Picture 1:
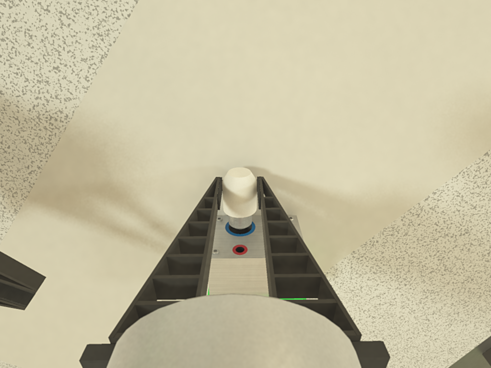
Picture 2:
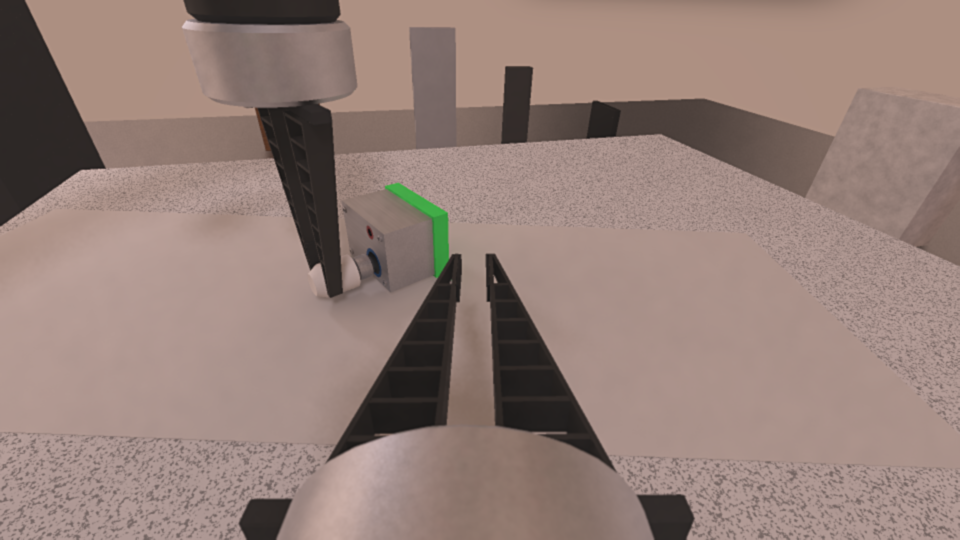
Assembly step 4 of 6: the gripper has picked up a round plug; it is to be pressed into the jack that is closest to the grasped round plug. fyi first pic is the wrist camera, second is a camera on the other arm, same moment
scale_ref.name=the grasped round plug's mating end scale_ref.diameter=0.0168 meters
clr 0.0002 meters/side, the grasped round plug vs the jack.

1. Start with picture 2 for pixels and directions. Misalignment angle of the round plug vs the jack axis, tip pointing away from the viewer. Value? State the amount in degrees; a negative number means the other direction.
0
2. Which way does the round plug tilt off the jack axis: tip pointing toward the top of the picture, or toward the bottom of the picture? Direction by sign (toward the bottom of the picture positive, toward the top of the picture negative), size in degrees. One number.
0
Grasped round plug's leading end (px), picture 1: (240,224)
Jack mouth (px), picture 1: (240,226)
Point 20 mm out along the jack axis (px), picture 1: (239,203)
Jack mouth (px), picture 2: (373,262)
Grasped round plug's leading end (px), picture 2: (371,263)
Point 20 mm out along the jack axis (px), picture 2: (347,272)
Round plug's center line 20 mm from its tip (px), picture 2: (344,273)
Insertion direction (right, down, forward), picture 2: [0.77, -0.33, 0.54]
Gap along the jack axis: 2.2 mm
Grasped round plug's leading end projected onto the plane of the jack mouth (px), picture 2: (373,262)
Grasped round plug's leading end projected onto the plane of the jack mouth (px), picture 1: (240,226)
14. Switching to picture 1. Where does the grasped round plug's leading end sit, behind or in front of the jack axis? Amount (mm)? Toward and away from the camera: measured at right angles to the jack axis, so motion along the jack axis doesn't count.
0.2 mm behind
